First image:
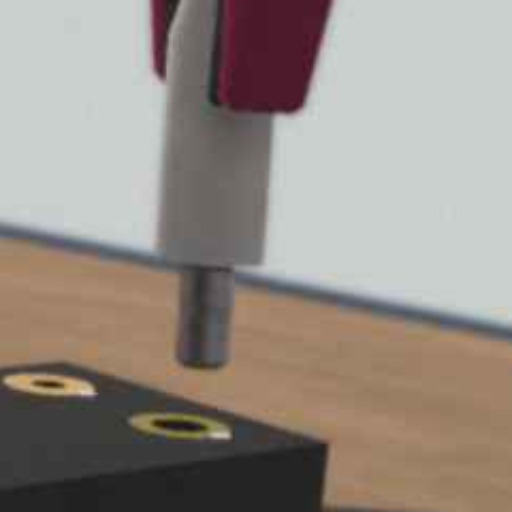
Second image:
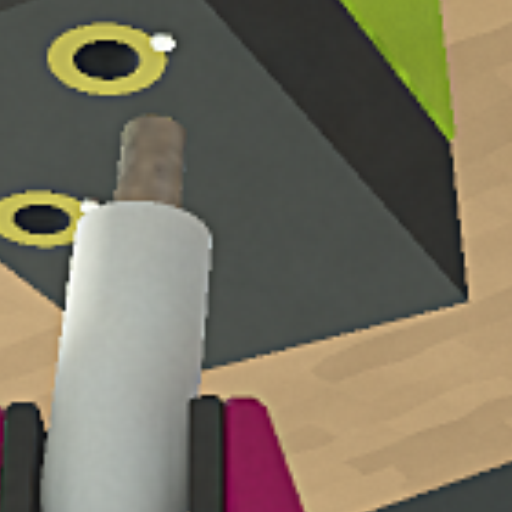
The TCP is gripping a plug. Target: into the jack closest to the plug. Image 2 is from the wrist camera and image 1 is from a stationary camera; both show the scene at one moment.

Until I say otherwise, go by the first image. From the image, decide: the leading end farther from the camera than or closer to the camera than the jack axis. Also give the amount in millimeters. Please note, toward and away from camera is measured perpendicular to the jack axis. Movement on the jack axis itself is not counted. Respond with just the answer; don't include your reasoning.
4.2 mm closer
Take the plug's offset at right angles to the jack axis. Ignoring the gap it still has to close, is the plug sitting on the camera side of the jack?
Yes
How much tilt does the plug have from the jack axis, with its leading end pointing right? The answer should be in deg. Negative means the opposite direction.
2
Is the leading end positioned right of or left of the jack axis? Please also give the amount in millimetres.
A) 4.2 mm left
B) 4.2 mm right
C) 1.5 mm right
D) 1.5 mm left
C
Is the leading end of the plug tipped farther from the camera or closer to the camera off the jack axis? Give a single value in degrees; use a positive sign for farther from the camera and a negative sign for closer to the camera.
-4
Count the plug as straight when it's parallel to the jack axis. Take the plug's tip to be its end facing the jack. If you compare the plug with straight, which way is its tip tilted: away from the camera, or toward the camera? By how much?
Toward the camera, 4 degrees
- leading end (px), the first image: [200, 367]
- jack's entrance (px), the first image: [179, 426]
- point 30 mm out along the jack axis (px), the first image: [209, 140]
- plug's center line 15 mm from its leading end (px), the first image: [211, 221]
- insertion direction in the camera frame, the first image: [-0.13, 0.97, 0.20]
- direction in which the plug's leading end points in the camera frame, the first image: [-0.09, 0.99, 0.14]
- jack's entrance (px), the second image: [107, 59]
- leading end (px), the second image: [156, 126]
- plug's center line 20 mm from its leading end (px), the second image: [133, 335]
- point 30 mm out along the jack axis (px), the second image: [93, 367]
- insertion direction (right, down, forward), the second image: [-0.03, -0.78, 0.63]
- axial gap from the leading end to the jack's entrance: 7.3 mm
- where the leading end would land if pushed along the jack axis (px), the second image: [157, 58]
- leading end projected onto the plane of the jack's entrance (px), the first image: [193, 436]
